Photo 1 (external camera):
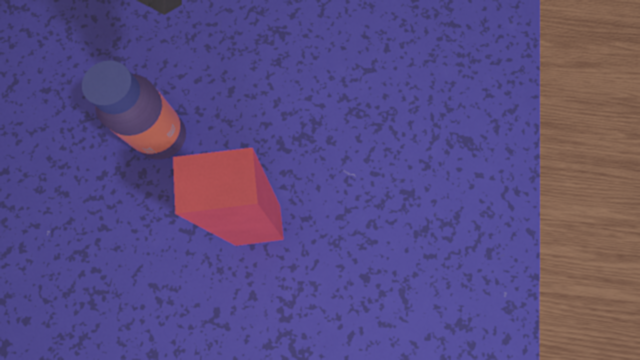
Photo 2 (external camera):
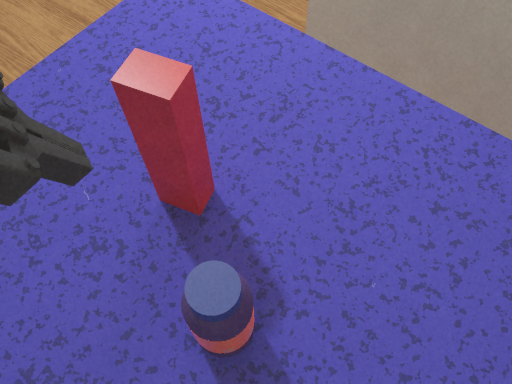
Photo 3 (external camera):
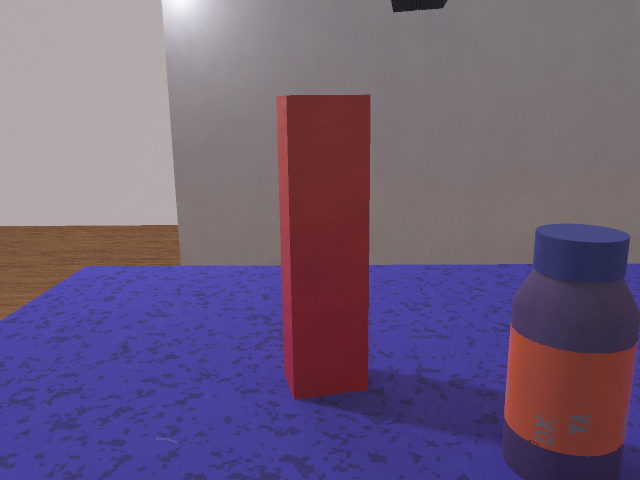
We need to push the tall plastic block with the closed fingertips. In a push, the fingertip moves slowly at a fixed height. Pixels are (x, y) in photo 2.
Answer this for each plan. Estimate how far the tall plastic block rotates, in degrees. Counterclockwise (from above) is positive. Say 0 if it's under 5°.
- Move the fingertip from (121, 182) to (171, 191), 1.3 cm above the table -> 26
